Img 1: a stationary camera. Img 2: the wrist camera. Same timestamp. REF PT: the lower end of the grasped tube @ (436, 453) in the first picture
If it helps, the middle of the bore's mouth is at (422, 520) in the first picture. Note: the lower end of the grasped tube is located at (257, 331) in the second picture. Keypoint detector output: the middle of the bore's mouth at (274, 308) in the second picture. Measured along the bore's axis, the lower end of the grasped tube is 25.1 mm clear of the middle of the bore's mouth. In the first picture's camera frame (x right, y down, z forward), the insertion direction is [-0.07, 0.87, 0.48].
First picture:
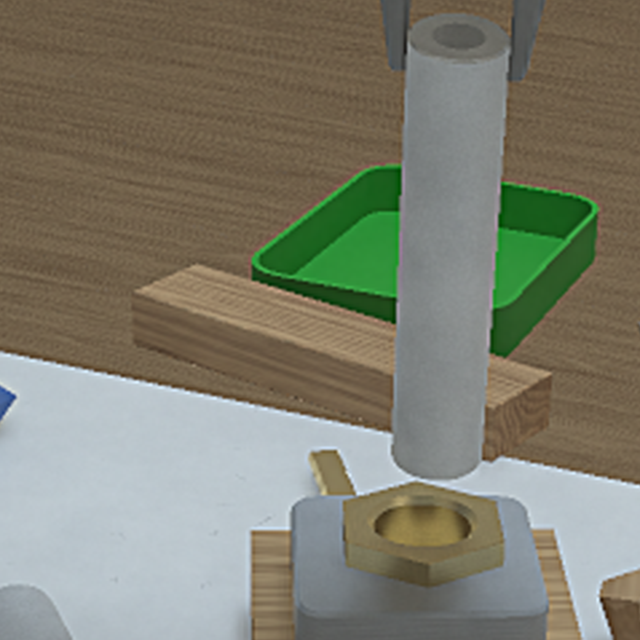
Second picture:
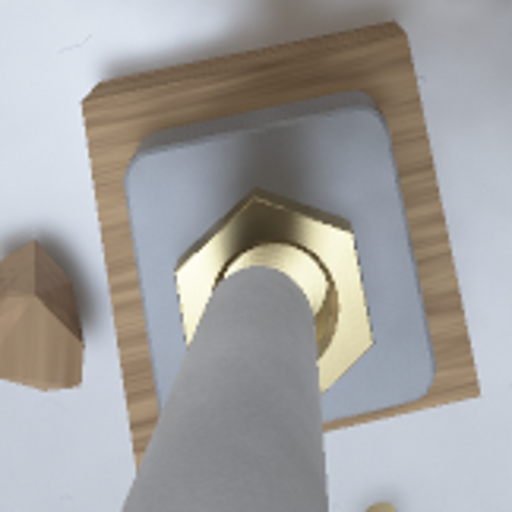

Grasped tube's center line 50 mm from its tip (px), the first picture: (444, 306)
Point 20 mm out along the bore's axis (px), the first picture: (425, 458)
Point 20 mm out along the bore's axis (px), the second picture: (274, 349)
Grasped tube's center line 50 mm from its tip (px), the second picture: (245, 410)
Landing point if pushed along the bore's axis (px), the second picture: (259, 281)
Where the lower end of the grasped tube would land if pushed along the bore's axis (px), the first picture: (433, 531)
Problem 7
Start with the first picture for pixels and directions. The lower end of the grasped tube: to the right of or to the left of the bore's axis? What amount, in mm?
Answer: Right, 3.2 mm
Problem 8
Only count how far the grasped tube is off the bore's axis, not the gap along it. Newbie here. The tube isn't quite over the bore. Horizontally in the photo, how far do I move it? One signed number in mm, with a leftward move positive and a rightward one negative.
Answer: +3.2 mm
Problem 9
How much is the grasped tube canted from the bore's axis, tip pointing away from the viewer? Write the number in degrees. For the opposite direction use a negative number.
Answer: 12
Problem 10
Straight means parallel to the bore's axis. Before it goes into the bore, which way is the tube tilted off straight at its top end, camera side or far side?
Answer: Camera side
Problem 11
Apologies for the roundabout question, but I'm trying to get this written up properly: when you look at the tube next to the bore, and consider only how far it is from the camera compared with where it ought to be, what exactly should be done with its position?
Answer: Move it farther from the camera
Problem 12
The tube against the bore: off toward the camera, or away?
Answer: toward the camera
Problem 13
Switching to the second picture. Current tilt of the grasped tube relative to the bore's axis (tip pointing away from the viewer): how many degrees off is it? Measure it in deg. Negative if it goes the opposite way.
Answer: 12
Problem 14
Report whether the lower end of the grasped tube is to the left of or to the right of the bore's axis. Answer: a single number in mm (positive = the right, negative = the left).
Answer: -3.8
